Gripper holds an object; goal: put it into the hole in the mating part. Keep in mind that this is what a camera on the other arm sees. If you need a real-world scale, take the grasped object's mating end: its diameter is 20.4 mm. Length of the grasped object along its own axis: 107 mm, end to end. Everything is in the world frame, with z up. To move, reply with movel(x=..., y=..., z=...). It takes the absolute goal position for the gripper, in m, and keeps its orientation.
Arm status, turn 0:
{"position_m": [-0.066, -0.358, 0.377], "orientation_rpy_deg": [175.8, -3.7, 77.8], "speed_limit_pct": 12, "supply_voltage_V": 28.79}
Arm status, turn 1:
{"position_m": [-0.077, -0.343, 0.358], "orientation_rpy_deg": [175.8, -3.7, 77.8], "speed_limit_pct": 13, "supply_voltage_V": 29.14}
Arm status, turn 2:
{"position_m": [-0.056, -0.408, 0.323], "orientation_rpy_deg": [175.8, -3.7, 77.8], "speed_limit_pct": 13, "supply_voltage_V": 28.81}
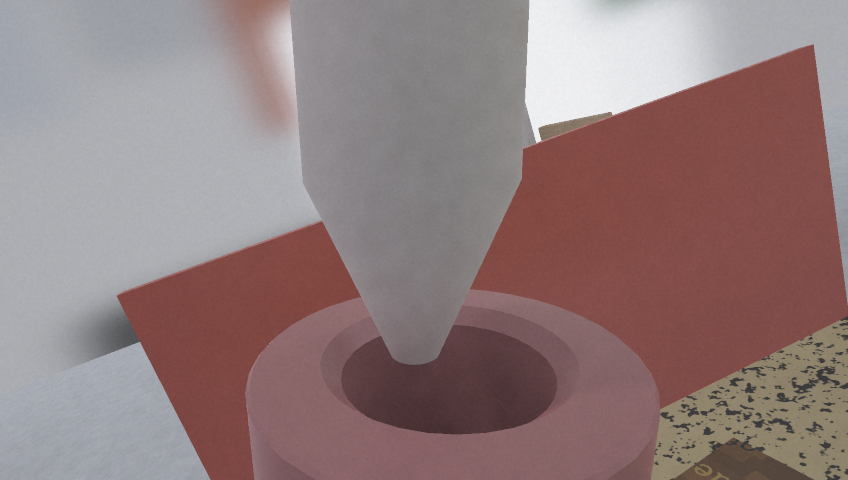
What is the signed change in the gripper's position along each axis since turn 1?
[0.021, -0.065, -0.035]

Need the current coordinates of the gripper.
[-0.056, -0.408, 0.323]
